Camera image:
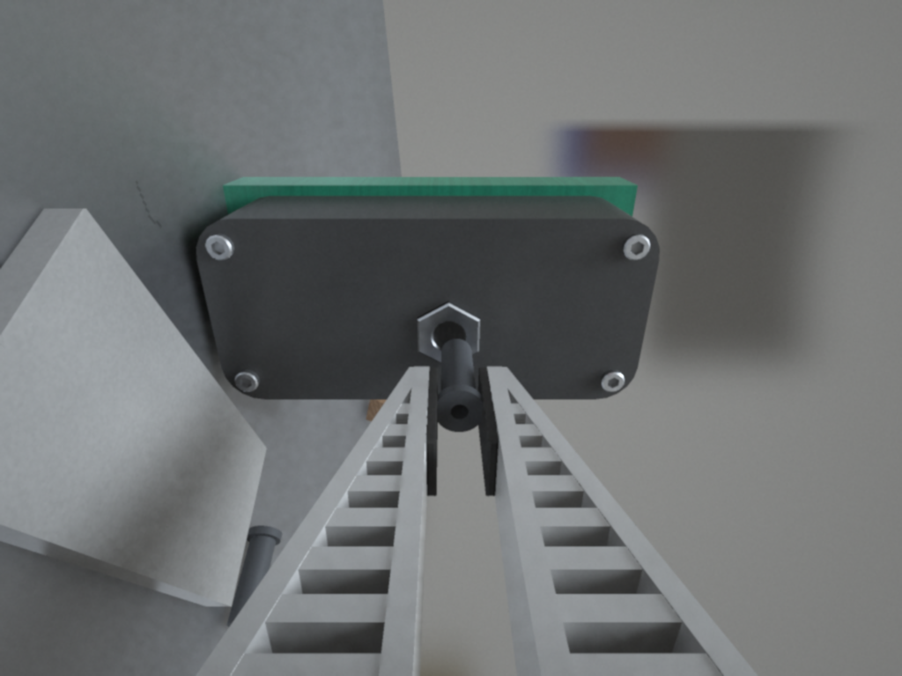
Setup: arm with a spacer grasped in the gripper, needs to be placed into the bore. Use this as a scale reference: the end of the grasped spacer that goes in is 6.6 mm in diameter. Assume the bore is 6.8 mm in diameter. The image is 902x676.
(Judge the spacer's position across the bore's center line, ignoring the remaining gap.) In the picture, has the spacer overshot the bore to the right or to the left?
It has overshot to the right.

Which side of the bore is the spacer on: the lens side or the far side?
the far side

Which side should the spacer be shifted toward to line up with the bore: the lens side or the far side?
the lens side

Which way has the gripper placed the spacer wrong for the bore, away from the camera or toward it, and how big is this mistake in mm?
Away from the camera, 4 mm.
